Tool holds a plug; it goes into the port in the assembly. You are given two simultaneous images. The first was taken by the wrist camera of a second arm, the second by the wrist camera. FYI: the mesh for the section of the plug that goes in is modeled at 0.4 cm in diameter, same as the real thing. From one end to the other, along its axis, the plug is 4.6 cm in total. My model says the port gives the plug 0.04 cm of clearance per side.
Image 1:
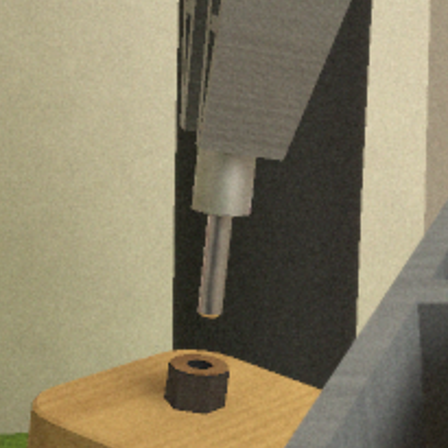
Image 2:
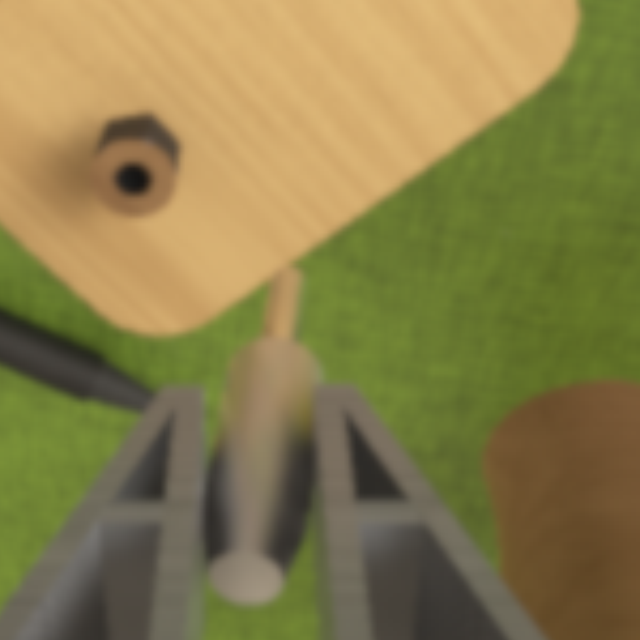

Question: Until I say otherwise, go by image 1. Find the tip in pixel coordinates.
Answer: (209, 315)

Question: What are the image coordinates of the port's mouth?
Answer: (199, 364)

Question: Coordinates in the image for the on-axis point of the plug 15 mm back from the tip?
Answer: (219, 228)

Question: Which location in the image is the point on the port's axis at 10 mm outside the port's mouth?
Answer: (207, 312)

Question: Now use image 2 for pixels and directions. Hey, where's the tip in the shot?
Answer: (289, 278)

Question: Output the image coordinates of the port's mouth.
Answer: (133, 179)

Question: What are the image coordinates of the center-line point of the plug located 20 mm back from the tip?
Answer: (273, 388)

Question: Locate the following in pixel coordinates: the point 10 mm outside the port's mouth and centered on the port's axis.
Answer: (126, 221)

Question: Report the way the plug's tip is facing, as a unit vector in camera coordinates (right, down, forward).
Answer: [0.13, -0.61, 0.78]

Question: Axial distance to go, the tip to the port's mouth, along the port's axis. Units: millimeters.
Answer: 15.8 mm

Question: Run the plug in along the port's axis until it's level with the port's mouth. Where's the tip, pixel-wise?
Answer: (286, 208)

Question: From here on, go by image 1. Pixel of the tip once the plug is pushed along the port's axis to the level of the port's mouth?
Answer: (197, 403)

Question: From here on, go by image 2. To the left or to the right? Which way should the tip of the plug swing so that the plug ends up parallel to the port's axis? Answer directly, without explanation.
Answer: left

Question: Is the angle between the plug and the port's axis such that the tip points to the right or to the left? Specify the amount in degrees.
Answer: 6 deg right

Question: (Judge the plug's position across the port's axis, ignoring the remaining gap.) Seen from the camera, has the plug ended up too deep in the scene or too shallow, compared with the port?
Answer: Too deep

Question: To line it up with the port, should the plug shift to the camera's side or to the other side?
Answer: the camera's side

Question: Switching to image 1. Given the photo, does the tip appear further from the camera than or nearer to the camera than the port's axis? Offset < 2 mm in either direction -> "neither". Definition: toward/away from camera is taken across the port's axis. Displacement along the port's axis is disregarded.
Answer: nearer

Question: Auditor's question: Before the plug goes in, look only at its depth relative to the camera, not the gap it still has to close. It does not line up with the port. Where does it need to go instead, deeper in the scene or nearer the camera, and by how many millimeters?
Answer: Deeper in the scene, 19.0 mm
